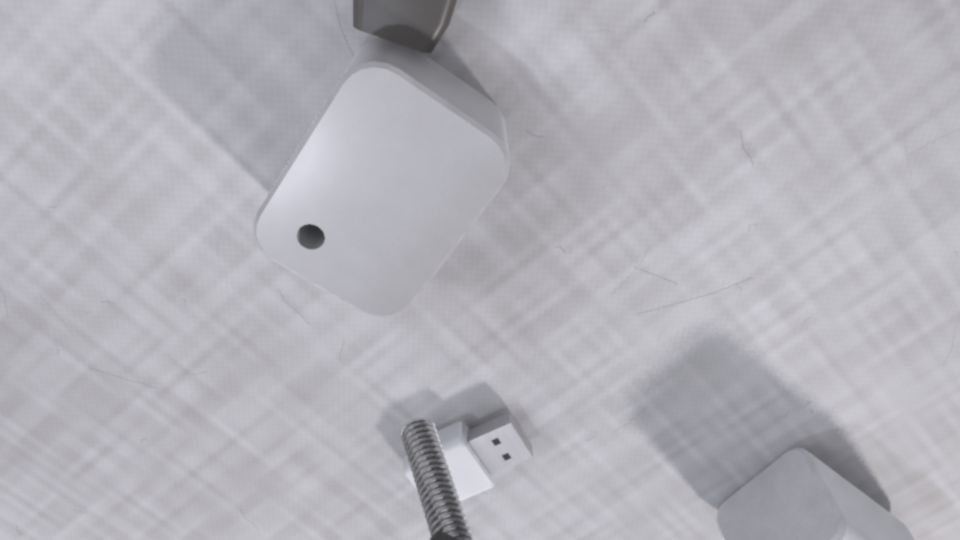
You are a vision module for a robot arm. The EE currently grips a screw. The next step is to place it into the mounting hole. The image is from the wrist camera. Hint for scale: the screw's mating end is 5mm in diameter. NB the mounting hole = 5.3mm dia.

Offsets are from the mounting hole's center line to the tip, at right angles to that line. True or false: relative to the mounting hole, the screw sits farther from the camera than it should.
True
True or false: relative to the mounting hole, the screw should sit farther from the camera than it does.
False
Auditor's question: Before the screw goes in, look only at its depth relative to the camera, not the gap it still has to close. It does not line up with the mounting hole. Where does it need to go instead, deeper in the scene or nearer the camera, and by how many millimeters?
Nearer the camera, 1 mm
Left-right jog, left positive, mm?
24 mm
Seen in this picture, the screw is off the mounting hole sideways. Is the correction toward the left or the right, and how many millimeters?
Toward the left, 24 mm
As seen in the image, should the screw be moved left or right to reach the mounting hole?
Left
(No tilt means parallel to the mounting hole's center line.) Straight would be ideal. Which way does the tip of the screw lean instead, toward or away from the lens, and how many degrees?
Toward the lens, 6°
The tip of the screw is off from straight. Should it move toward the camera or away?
away
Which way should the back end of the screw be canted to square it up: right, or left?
It should be canted left.
